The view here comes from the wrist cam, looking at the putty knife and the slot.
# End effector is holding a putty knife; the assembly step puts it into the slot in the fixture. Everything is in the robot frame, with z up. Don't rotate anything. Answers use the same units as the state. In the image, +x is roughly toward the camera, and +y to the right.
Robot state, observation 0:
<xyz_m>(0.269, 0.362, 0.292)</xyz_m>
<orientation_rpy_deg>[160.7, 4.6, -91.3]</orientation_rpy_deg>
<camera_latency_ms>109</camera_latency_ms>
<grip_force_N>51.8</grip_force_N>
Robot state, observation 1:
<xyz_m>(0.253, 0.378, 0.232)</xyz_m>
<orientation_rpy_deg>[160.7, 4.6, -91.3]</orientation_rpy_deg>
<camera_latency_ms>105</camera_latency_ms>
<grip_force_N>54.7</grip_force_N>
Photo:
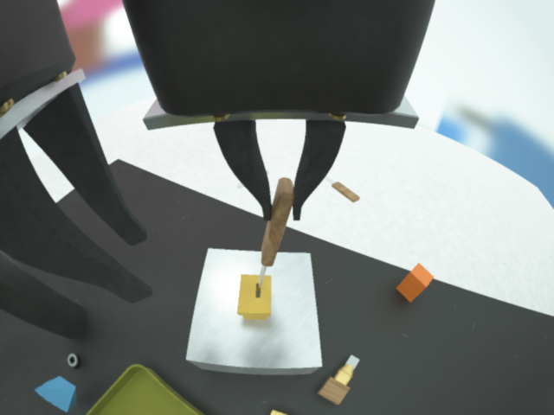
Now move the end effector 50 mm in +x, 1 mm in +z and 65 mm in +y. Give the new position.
(0.303, 0.443, 0.233)
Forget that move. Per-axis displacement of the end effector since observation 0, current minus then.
(-0.016, 0.016, -0.060)
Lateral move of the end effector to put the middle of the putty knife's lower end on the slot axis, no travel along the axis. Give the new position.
(0.258, 0.377, 0.232)
